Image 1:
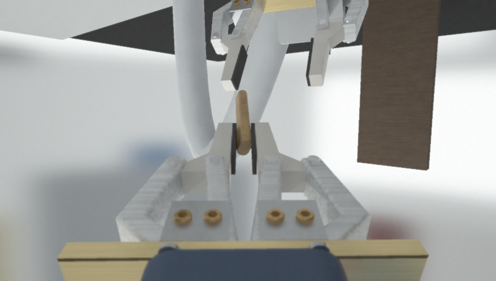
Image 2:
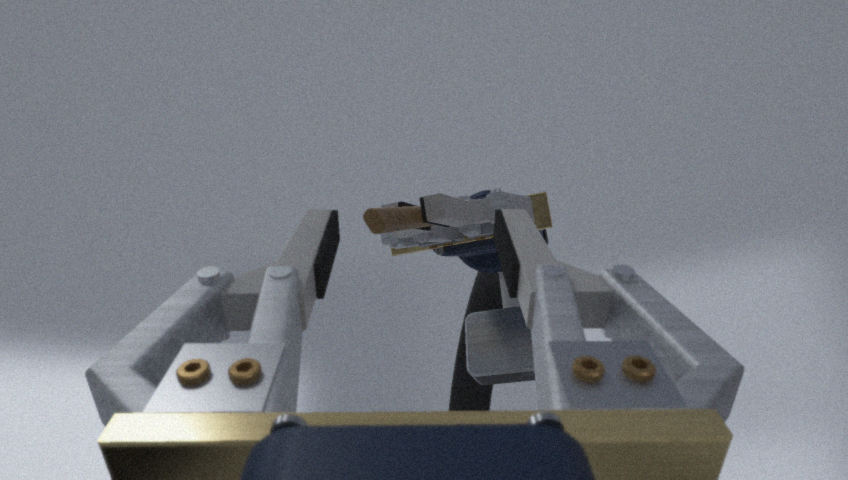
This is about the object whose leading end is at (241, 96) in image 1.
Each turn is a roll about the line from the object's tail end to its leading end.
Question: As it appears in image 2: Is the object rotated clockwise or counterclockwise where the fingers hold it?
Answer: counterclockwise
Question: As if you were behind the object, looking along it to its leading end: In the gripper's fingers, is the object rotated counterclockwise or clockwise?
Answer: clockwise
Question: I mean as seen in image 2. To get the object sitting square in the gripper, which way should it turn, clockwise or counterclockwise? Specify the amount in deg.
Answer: 23.3° clockwise
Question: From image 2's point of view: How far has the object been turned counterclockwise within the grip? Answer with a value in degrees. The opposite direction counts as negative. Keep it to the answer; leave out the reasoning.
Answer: 23.3
